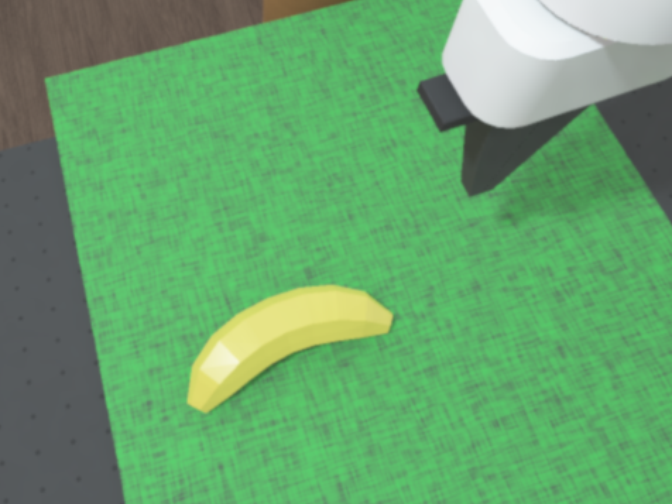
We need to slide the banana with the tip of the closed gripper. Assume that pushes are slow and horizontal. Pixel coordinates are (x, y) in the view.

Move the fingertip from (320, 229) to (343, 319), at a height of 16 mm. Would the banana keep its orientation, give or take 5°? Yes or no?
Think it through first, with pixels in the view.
In the view, it goes mostly down.
The center of mass is at (283, 333).
The push's line passes right of the center of mass.
Pushing down, right of the center of mass, turns it clockwise.
Answer: No
